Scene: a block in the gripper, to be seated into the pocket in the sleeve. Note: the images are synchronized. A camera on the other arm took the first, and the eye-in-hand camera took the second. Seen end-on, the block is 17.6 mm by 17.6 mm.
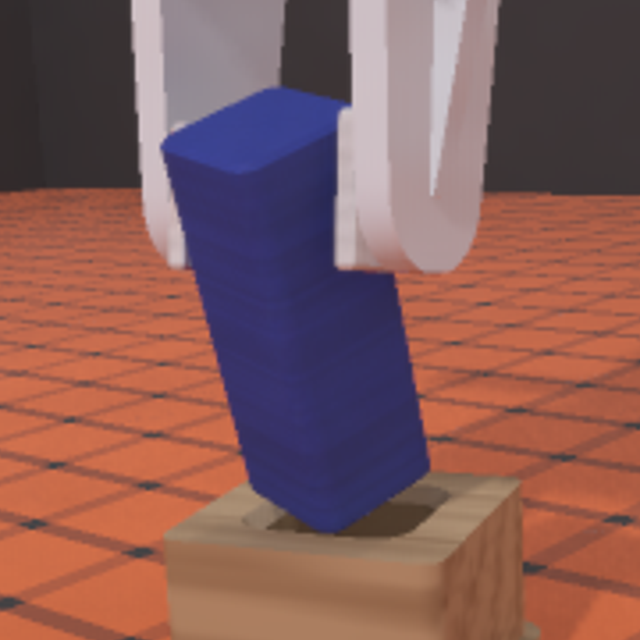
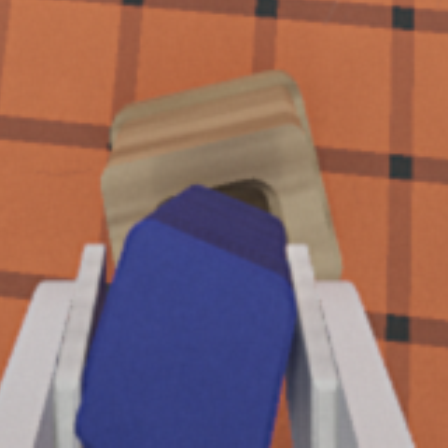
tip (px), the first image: [340, 480]
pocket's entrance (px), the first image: [347, 506]
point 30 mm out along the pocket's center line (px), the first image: [335, 270]
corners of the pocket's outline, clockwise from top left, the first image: [250, 522], [309, 481], [441, 491], [391, 535]
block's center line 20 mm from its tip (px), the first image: [309, 343]
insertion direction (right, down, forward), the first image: [0.07, 0.98, 0.21]
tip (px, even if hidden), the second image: [221, 262]
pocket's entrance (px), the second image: [224, 261]
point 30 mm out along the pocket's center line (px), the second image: [226, 417]
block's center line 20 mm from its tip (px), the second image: [211, 291]
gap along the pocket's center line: 4.0 mm
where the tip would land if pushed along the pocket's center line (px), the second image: [221, 248]
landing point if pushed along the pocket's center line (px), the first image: [342, 511]

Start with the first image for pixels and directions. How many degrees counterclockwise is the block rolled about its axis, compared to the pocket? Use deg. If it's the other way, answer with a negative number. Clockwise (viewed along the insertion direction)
-30

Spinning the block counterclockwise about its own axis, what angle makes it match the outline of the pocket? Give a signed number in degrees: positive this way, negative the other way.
30

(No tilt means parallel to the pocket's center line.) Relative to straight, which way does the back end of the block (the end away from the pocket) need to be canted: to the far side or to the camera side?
Far side

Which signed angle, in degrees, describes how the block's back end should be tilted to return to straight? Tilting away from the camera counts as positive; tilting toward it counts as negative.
+19°

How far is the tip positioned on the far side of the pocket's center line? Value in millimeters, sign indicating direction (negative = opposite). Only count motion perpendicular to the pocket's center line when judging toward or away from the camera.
-1.8

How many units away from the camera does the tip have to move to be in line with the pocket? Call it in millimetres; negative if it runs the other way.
1.8

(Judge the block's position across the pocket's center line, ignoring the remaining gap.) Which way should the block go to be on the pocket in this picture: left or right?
right

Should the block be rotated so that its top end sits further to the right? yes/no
yes

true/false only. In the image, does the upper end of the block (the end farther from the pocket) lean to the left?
true

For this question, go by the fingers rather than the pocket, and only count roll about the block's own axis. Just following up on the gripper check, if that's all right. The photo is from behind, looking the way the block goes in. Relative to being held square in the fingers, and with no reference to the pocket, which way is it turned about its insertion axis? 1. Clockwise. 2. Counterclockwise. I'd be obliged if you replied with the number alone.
1

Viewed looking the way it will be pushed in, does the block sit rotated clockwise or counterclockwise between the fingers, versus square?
clockwise

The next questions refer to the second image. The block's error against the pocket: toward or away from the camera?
Toward
